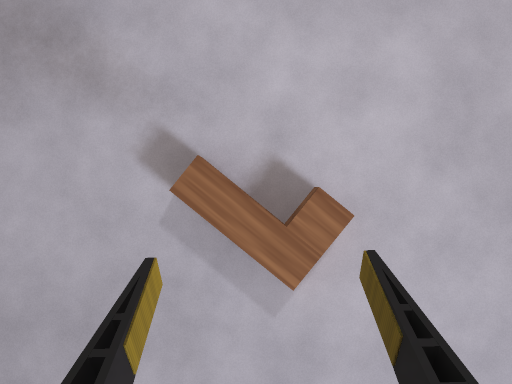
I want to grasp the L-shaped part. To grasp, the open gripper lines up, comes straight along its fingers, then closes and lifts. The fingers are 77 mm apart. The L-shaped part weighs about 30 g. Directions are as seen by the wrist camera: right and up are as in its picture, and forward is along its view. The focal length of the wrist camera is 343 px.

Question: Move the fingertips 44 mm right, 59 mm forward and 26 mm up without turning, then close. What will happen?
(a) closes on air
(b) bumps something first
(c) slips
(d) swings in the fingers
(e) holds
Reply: b

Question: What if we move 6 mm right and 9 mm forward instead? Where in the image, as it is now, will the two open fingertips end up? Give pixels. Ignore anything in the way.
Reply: (181, 266) and (369, 259)

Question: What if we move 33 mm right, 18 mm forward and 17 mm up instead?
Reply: (246, 221) and (423, 215)

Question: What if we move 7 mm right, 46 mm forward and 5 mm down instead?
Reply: (198, 260) and (347, 255)

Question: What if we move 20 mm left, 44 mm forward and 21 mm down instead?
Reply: (144, 293) and (294, 288)

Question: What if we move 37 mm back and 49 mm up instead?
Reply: (122, 125) and (402, 115)

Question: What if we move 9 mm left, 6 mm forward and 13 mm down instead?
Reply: (142, 300) and (334, 294)

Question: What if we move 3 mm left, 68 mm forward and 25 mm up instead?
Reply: (186, 200) and (319, 196)

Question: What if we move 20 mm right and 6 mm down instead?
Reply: (211, 287) and (413, 281)
